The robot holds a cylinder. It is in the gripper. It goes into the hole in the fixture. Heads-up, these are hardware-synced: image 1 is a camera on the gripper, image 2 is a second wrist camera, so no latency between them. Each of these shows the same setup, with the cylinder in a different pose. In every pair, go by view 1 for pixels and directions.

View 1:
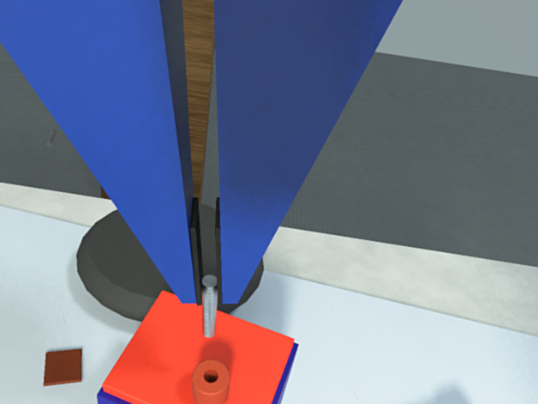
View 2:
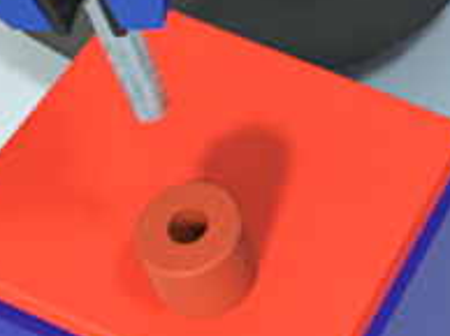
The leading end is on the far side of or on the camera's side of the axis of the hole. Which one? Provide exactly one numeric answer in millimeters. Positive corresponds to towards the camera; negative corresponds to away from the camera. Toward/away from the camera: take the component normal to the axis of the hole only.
-4.7
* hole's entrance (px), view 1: (210, 376)
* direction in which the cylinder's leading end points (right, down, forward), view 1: [-0.05, 0.65, 0.76]

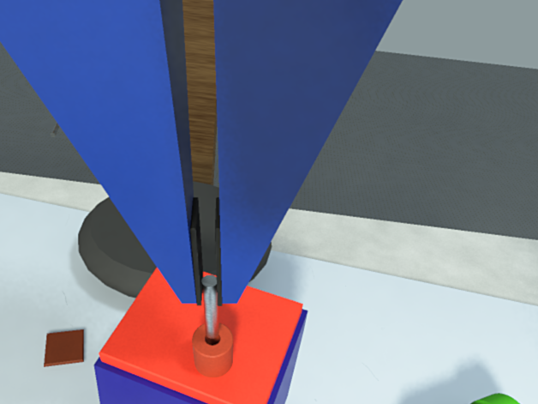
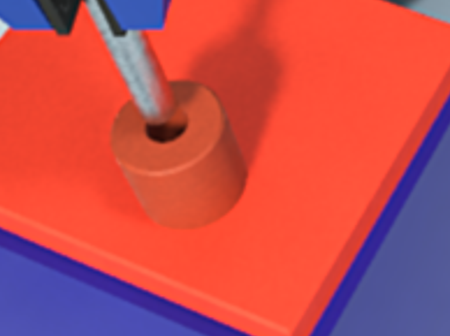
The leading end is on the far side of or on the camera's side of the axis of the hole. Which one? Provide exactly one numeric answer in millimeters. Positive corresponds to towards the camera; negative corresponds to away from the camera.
0.0
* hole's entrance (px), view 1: (212, 338)
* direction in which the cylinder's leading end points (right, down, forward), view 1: [-0.01, 0.66, 0.75]

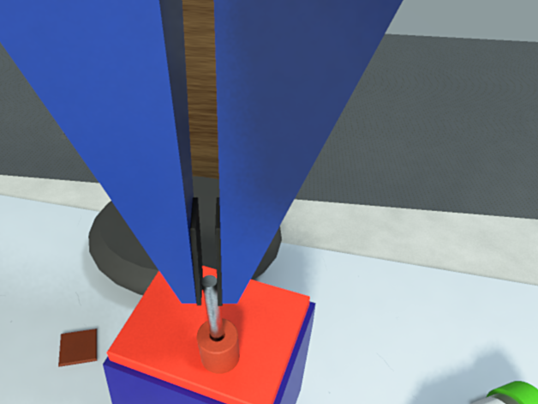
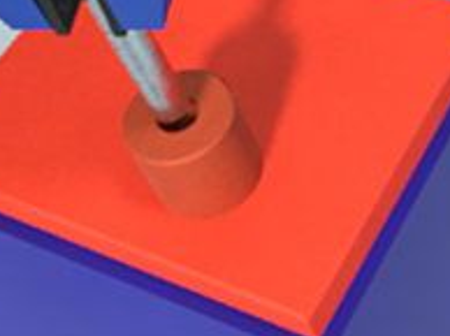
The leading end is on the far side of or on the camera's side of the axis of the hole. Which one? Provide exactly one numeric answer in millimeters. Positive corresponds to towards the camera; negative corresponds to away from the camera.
0.3
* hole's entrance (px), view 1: (217, 334)
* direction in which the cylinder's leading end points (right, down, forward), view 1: [0.05, 0.65, 0.76]

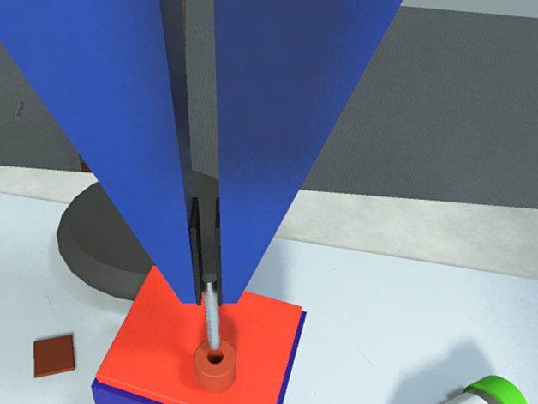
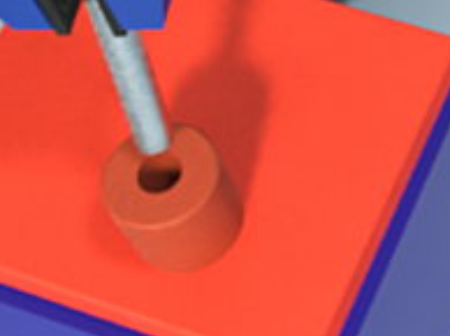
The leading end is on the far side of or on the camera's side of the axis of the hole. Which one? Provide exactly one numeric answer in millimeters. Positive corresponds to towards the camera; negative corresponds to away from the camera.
-2.9
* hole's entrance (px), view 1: (215, 356)
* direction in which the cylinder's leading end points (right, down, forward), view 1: [0.03, 0.81, 0.59]

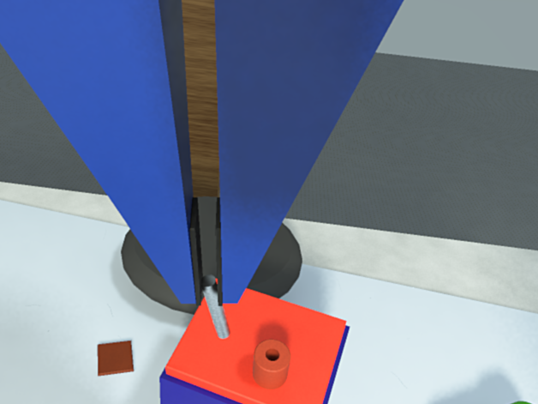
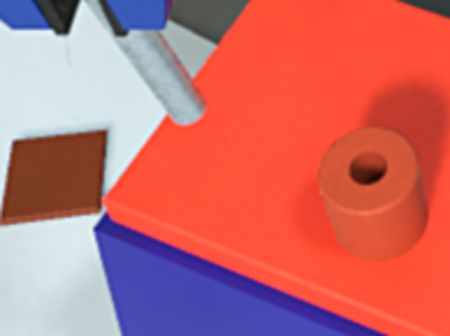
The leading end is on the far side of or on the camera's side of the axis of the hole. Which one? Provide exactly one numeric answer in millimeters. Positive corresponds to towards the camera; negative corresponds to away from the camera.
6.8
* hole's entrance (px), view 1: (272, 354)
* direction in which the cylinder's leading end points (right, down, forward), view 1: [0.15, 0.66, 0.73]
